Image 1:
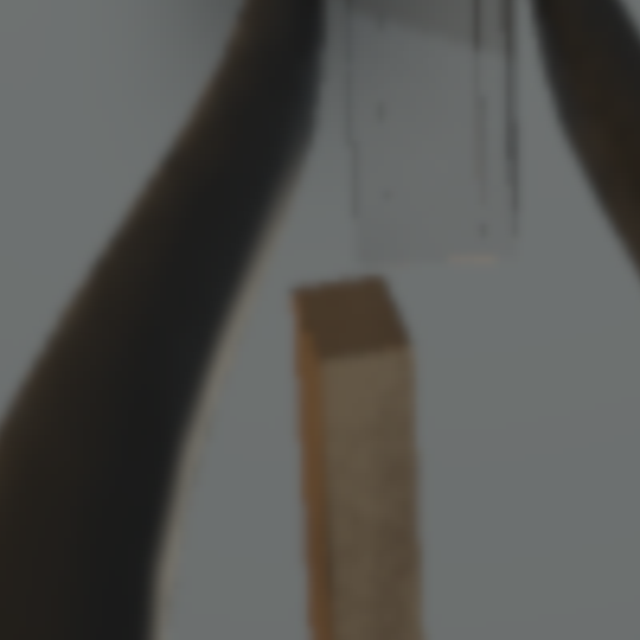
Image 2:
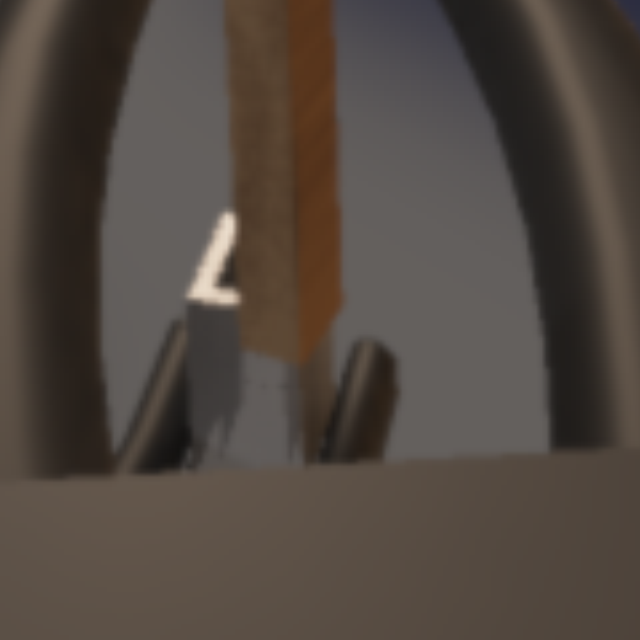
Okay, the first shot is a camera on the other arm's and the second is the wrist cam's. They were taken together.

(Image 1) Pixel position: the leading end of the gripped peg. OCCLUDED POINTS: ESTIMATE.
(351,315)

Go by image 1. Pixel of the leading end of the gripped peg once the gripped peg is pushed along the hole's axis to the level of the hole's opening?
(350,297)

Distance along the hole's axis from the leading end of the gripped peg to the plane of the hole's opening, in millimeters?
1.5 mm

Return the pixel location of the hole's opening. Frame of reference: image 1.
(434,212)

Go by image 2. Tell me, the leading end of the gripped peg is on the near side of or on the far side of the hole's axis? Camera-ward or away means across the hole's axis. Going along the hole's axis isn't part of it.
Near side

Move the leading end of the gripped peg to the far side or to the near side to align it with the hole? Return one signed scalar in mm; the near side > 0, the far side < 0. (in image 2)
-12.0

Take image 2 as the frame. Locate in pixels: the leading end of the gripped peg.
(292,326)

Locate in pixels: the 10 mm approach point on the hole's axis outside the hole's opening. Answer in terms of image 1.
(437,331)

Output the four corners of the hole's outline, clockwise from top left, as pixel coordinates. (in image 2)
(237,227), (303,235), (280,297), (212,288)

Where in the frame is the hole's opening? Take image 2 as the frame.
(258,261)

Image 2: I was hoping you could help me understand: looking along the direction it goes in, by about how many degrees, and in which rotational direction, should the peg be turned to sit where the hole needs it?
12° counterclockwise

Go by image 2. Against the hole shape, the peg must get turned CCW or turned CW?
CCW

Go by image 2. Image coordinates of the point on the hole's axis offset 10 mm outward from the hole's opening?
(254,175)

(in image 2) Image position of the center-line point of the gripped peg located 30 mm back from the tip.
(281,48)

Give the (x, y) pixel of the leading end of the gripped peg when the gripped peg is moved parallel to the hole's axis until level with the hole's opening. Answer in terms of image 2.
(292,340)

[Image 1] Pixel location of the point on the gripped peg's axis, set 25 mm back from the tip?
(364,616)

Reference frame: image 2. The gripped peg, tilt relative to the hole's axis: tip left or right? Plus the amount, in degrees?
0°
